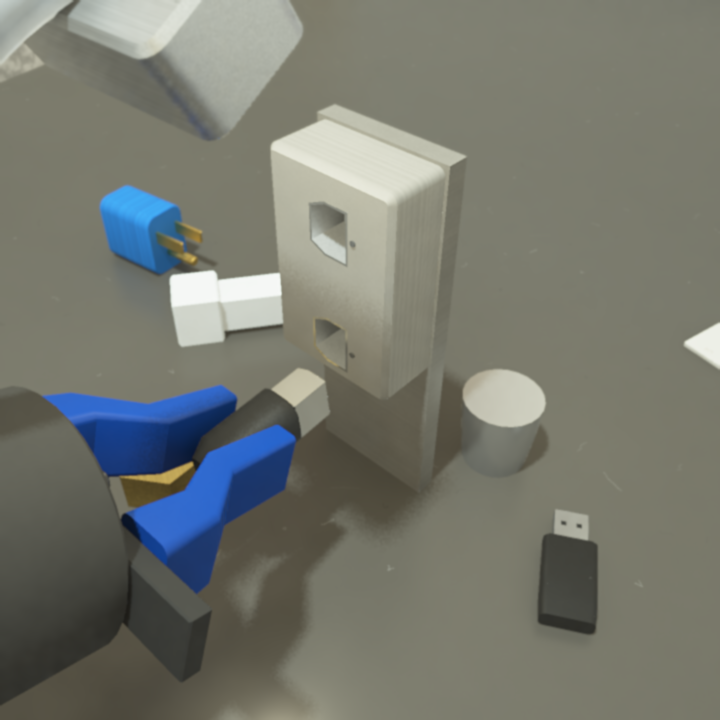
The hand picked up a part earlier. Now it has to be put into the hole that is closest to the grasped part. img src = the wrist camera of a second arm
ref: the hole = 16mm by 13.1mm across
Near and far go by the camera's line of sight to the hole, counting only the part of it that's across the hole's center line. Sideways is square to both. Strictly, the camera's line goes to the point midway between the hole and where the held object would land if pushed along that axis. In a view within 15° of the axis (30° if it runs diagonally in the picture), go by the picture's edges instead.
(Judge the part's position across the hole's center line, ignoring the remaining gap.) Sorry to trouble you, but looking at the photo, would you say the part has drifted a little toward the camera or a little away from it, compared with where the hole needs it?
away
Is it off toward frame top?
No
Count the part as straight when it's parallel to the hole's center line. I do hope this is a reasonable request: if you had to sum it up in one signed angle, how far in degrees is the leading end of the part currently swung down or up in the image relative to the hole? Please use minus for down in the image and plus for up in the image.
+3°
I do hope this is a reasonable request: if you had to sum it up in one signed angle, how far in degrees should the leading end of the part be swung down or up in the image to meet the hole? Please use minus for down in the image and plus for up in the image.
-3°
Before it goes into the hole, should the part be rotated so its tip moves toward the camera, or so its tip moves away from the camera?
It should be rotated so its tip moves away from the camera.
